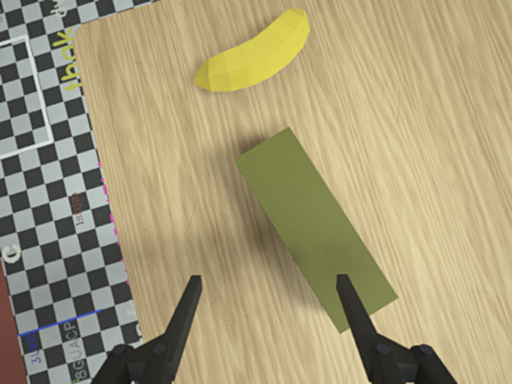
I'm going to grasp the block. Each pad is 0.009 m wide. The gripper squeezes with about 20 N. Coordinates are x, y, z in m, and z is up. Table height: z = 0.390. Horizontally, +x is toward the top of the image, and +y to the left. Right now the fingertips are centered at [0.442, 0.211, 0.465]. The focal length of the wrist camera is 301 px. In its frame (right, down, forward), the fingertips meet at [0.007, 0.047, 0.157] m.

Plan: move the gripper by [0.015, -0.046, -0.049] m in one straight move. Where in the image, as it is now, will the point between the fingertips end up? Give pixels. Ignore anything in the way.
[335, 244]

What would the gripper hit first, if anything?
The block
